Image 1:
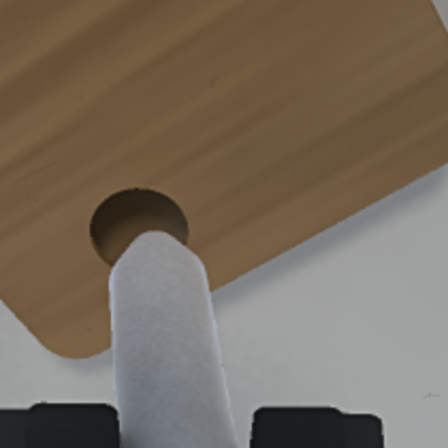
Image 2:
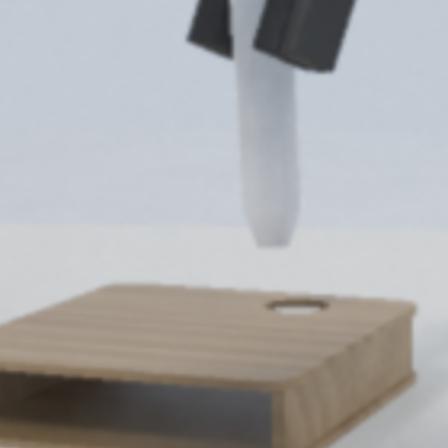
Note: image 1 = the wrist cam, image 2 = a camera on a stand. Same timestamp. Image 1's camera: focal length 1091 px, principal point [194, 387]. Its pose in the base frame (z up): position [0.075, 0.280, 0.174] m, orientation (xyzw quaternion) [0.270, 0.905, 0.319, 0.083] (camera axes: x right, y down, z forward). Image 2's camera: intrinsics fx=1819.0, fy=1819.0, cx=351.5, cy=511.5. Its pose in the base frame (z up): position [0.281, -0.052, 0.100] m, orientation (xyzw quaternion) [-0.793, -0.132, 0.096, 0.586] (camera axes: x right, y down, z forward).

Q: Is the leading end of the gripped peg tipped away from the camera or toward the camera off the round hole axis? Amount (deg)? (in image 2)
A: toward, 3°

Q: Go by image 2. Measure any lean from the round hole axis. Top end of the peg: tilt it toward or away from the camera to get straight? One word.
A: toward

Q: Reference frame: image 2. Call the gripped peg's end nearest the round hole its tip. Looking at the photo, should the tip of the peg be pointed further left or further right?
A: It should be pointed further left.
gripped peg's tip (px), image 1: [154, 253]
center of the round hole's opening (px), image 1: [139, 232]
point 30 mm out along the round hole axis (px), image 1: [135, 340]
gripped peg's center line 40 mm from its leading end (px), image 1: [175, 426]
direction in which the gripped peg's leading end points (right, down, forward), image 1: [-0.09, -0.62, 0.78]
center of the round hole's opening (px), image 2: [297, 305]
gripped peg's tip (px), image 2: [273, 246]
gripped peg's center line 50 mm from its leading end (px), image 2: [263, 29]
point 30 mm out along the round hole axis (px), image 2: [296, 179]
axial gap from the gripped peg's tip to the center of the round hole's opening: 14 mm
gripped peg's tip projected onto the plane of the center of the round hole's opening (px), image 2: [274, 306]
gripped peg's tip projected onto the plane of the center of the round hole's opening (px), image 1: [155, 206]
